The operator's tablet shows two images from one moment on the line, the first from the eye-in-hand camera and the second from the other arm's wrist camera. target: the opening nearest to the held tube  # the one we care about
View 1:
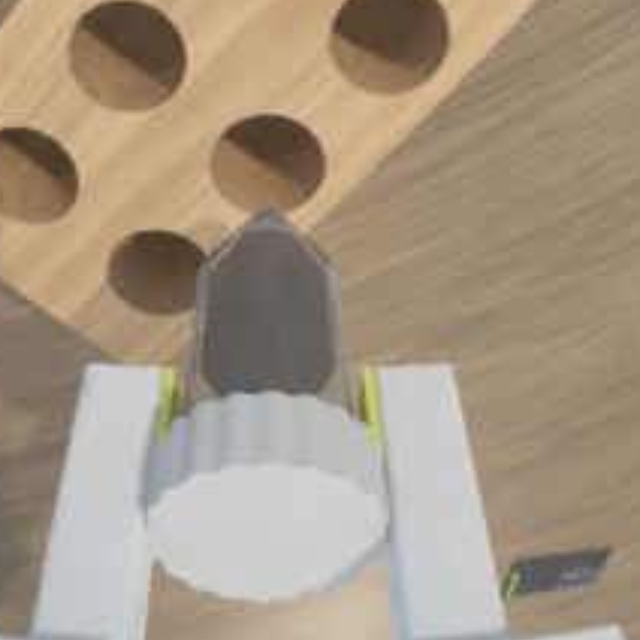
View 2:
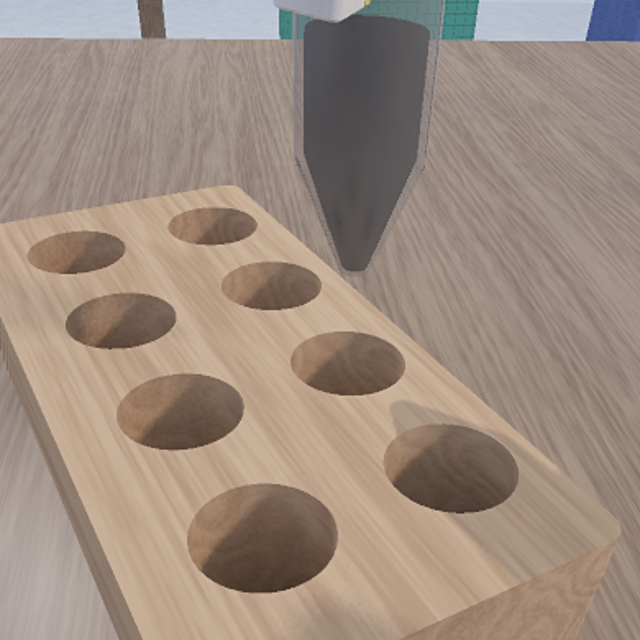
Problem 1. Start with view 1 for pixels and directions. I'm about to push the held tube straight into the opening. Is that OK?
Yes. It's lined up and straight, so push it straight in.
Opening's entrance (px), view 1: (267, 166)
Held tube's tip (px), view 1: (267, 221)
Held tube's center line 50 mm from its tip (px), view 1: (267, 405)
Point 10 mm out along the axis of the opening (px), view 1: (267, 190)
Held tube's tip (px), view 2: (354, 269)
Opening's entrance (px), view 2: (347, 361)
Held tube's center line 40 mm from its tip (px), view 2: (366, 37)
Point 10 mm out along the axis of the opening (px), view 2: (350, 320)
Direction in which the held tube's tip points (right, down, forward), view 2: [-0.03, 0.73, 0.68]
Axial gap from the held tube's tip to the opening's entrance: 21.5 mm
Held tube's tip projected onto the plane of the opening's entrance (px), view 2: (348, 362)
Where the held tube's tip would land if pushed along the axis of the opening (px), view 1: (267, 167)
